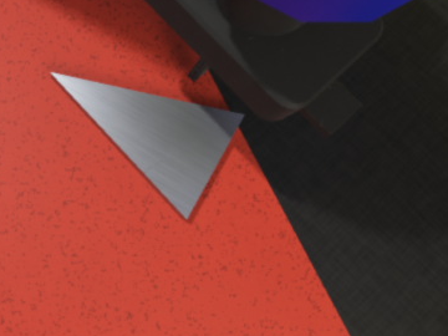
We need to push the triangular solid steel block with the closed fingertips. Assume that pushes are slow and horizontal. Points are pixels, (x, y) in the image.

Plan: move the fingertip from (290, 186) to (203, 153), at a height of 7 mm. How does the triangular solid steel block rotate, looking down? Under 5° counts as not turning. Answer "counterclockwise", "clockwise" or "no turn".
no turn

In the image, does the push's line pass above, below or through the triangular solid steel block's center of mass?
Through it

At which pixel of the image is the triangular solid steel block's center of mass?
(158, 136)

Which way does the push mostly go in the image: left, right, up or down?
left
